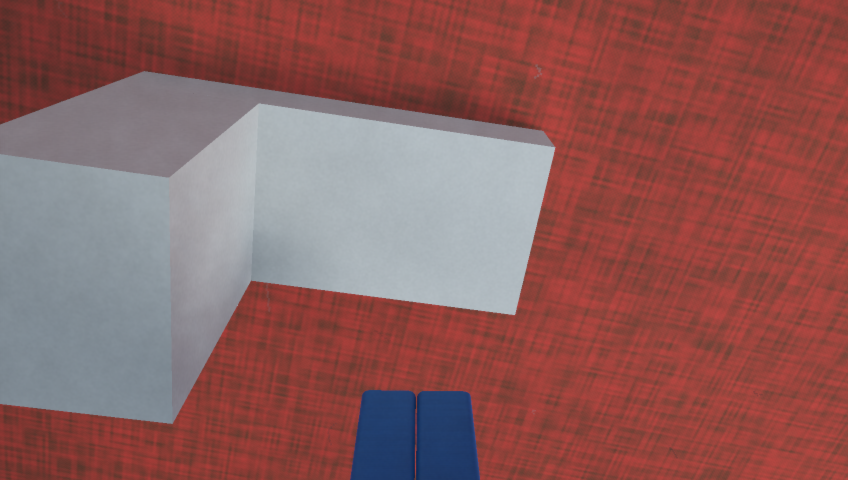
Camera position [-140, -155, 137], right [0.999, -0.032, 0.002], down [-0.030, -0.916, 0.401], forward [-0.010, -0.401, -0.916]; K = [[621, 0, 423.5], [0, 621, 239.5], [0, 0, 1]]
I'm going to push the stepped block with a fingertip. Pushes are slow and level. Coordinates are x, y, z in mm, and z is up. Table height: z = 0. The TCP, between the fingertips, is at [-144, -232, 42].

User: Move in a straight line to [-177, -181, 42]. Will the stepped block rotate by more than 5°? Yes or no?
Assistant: Yes

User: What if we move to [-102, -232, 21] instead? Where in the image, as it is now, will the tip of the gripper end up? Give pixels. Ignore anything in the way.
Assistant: [606, 344]
